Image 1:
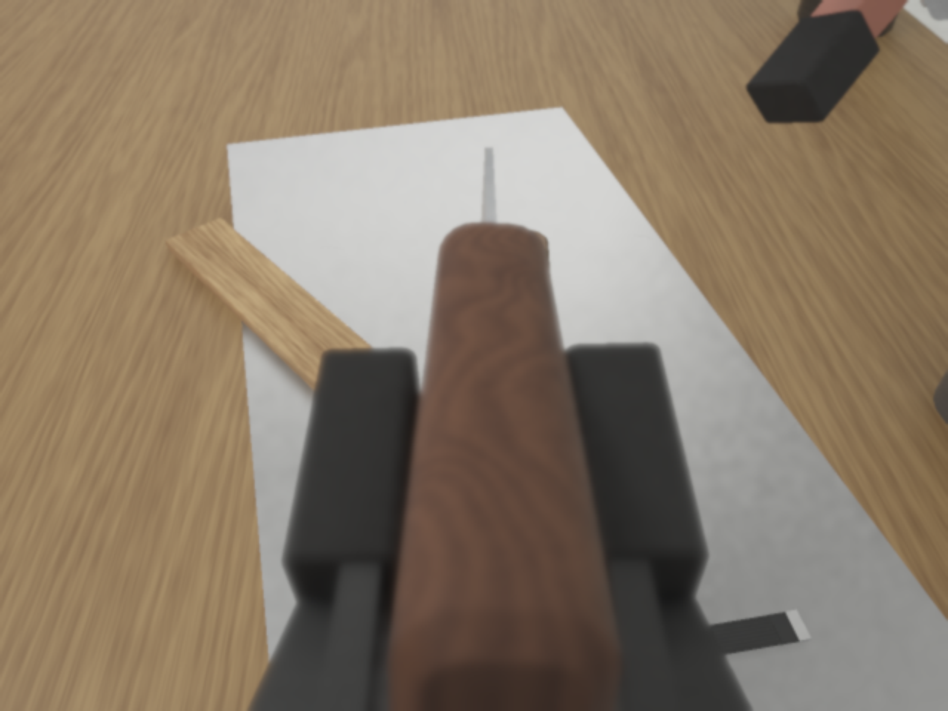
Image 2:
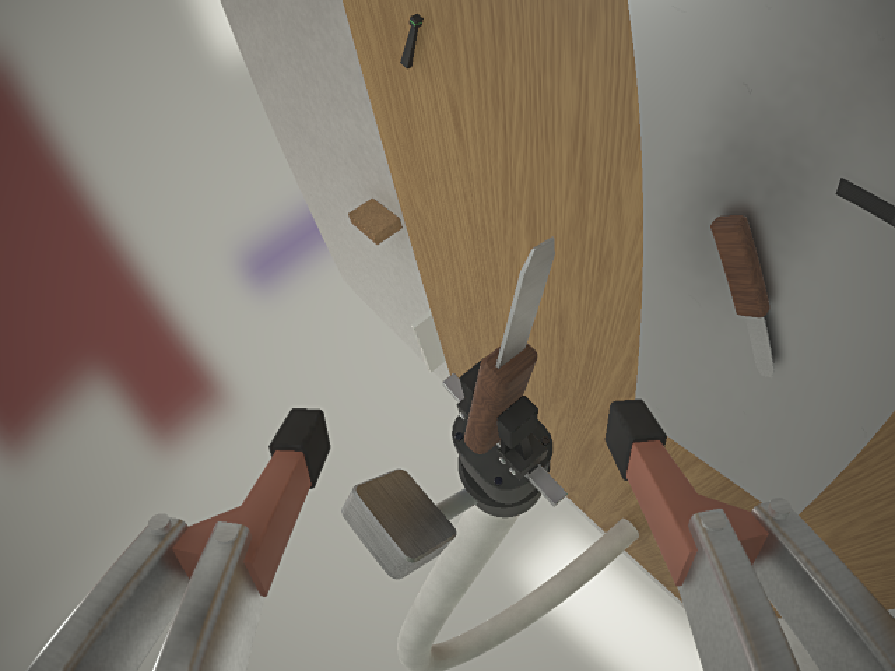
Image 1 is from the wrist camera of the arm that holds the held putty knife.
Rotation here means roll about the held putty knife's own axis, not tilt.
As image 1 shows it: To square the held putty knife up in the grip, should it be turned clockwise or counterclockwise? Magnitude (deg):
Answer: 4.1° counterclockwise
